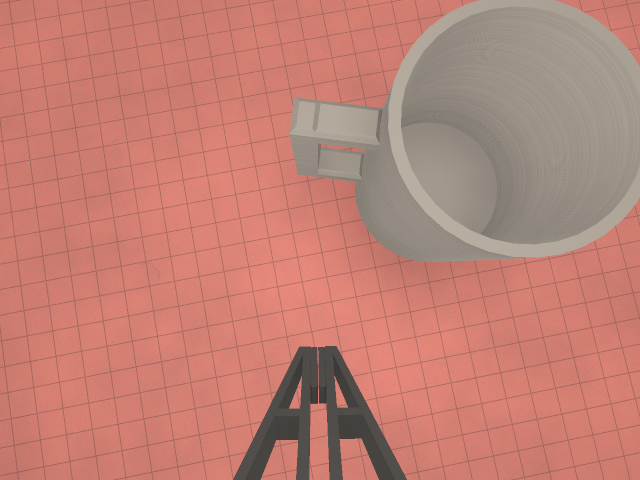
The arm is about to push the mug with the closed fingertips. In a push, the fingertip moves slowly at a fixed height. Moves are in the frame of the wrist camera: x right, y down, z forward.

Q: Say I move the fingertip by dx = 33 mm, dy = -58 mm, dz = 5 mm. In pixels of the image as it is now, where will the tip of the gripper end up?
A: (421, 167)

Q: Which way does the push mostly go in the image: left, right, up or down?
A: up

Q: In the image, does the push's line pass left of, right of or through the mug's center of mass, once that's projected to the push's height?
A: Left of it

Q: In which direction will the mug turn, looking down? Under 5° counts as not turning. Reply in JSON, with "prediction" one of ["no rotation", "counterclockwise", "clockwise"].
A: {"prediction": "clockwise"}

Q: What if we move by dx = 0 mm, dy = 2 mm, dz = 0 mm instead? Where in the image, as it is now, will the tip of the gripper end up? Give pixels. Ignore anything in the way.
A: (317, 362)

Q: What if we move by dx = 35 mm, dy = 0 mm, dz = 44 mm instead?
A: (399, 320)

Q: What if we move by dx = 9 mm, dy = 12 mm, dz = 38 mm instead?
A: (340, 352)

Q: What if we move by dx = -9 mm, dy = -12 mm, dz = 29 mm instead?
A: (296, 298)
